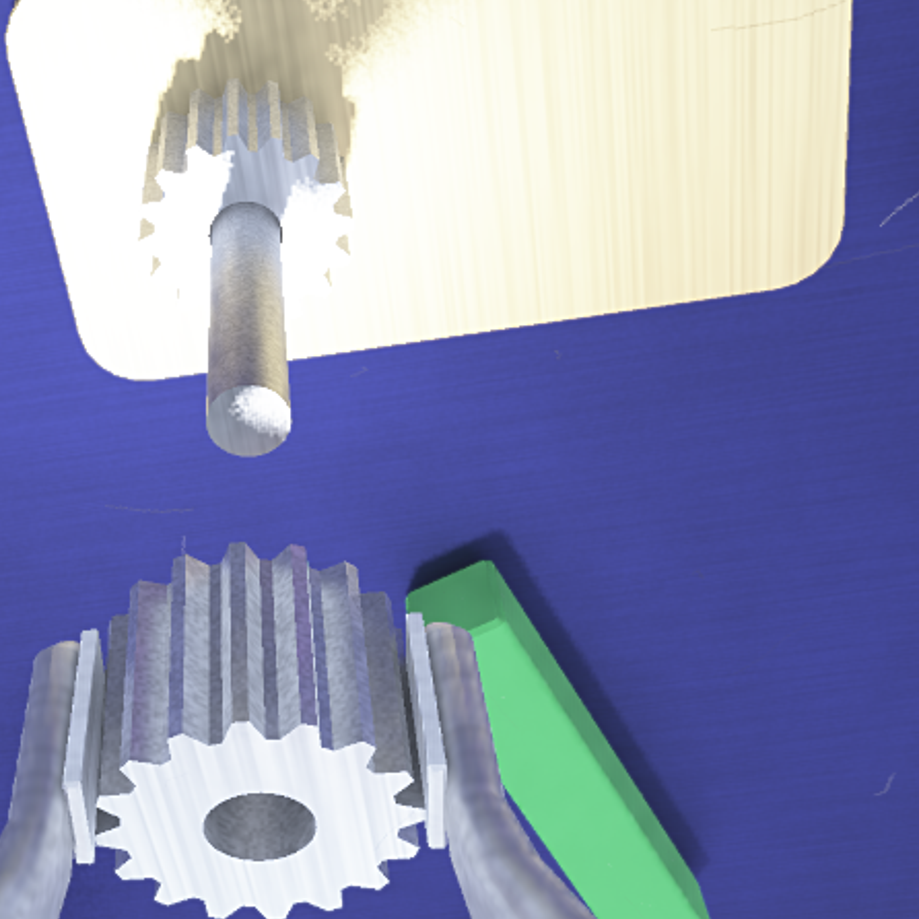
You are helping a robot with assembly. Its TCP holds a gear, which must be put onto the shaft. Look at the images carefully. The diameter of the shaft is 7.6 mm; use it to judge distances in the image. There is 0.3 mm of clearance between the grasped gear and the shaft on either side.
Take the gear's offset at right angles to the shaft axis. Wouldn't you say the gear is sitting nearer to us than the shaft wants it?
No

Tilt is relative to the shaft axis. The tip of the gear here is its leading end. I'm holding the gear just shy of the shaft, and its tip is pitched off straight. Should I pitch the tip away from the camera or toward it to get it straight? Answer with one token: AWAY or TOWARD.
AWAY

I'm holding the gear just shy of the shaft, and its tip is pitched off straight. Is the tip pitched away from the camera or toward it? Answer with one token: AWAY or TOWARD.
TOWARD

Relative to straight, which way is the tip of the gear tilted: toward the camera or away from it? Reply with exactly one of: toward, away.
toward
